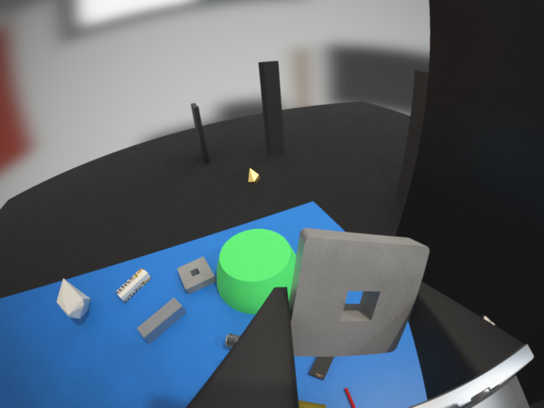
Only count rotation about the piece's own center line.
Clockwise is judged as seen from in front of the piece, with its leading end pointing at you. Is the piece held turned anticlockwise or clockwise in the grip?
Anticlockwise

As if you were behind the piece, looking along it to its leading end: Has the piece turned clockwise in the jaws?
Yes

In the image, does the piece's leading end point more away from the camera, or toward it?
Away

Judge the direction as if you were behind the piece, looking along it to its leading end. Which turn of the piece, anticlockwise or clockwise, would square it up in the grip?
Anticlockwise
